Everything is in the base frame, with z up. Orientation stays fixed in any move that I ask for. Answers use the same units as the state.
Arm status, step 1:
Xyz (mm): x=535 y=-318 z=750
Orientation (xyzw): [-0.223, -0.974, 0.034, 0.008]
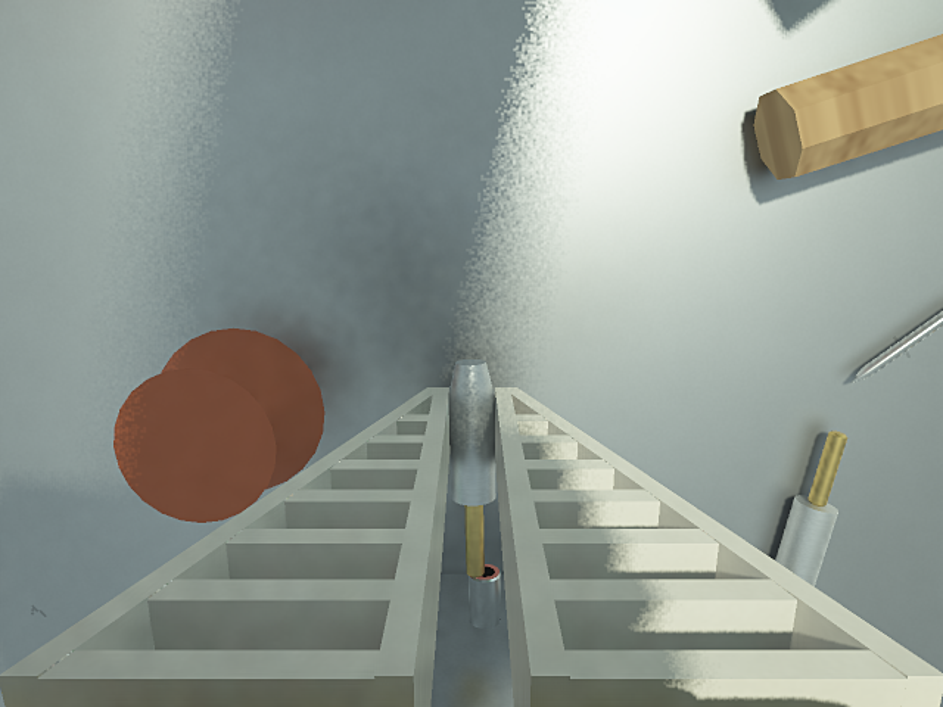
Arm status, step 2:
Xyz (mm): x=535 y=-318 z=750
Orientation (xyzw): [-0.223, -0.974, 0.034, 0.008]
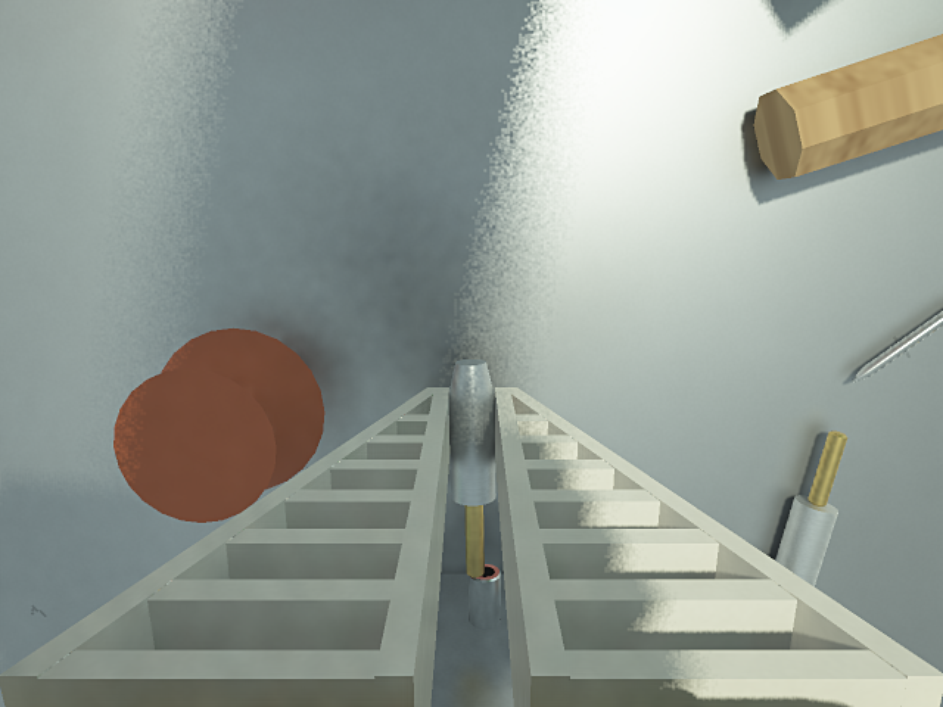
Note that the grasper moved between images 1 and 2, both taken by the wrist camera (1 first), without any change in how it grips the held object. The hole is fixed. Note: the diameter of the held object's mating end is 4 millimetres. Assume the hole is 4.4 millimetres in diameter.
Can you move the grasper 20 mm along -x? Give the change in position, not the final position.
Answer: x=-20 y=0 z=0

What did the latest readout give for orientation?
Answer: [-0.223, -0.974, 0.034, 0.008]
